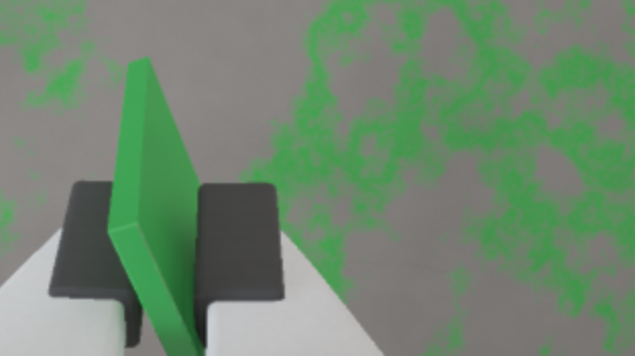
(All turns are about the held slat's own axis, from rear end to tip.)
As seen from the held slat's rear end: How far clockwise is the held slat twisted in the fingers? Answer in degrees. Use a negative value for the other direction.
-19.3
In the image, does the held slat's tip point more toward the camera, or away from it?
Away
